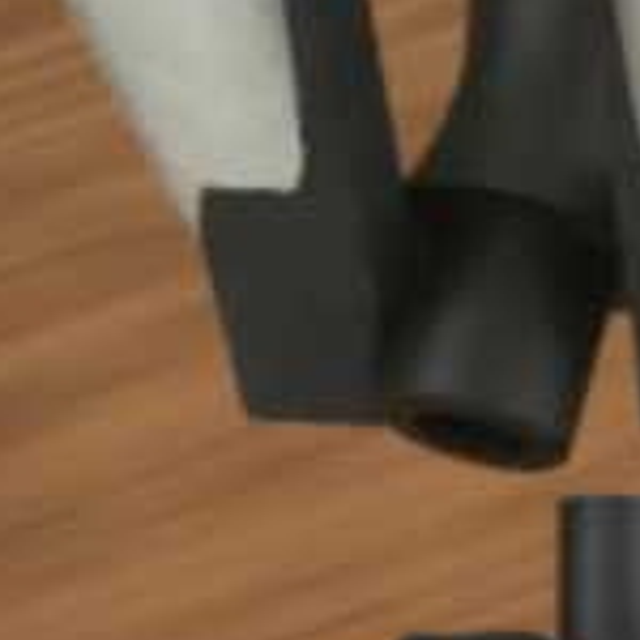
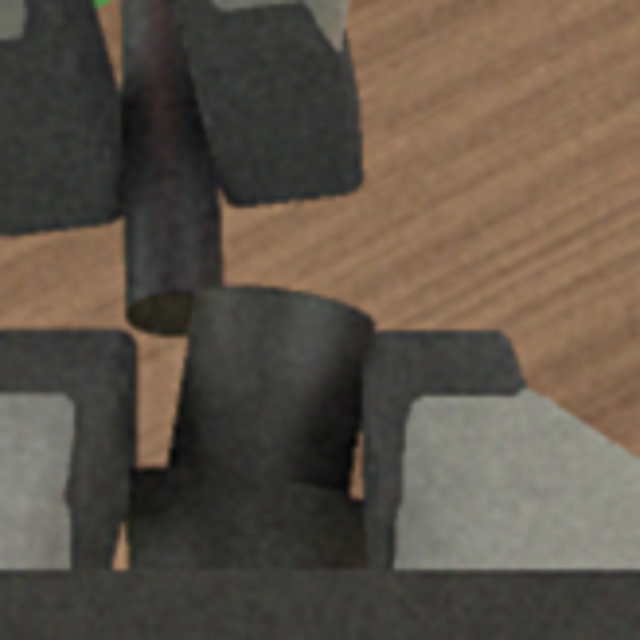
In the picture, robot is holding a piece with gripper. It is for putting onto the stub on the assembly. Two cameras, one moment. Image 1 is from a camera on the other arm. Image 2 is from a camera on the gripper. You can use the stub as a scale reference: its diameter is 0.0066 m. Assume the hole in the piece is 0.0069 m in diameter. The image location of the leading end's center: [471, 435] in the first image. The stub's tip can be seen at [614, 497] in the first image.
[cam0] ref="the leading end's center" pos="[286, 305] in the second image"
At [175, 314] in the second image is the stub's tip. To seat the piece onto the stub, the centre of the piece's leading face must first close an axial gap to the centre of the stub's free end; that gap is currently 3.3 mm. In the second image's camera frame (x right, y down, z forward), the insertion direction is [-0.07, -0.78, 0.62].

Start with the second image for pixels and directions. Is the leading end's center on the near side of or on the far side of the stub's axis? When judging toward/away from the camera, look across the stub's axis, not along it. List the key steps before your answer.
The second image: leading end at [286, 305], stub at [175, 314]
The first image: leading end at [471, 435], stub at [614, 497]
Let g be the gap along the axis, d the offset away from the second image's camera, and s the offset to the right in the second image
s ≈ 7.1 mm
In the second image it looks -0.2 mm out along the axis: 0.89 g + 0.45 d - 0.01 s = -0.2
In the first image it looks 3.5 mm out along the axis: 1.0 g - 0.05 d - 0.01 s = 3.5
Solving: g = 3.2 mm, d = -6.7 mm
Answer: near side
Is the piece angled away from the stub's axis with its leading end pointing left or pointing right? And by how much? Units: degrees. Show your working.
Leading end at [286, 305]
10 mm back along its center line: [260, 467]
If it were straight, that would be at [294, 455]
The difference has a component of 34.1 px left
At about 16.32 px/mm, that's 34.1 / 16.32 = 2.1 mm
Its back end leans asin(2.1 / 10) = 12° that way, so its leading end points right
Answer: right, 12°
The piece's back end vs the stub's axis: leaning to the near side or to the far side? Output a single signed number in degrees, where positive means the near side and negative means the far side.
-16
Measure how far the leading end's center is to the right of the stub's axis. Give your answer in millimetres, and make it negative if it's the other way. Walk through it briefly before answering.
Leading end at [286, 305], stub at [175, 314]
Gap along the axis ≈ 3.3 mm
Pushed straight on, it lands at [283, 259]
Its miss has a component of 110.5 px right
Scale that way ≈ 15.47 px/mm
Offset = 110.5 / 15.47 = 7.1 mm
Answer: 7.1
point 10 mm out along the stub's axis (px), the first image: [614, 326]
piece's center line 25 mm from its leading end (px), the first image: [584, 51]
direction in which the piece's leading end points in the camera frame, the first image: [-0.24, 0.87, -0.44]
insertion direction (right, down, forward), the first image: [0.01, 0.98, -0.21]
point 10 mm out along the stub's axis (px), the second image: [179, 458]
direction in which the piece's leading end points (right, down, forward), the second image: [0.15, -0.91, 0.38]
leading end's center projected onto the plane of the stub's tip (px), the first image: [470, 493]
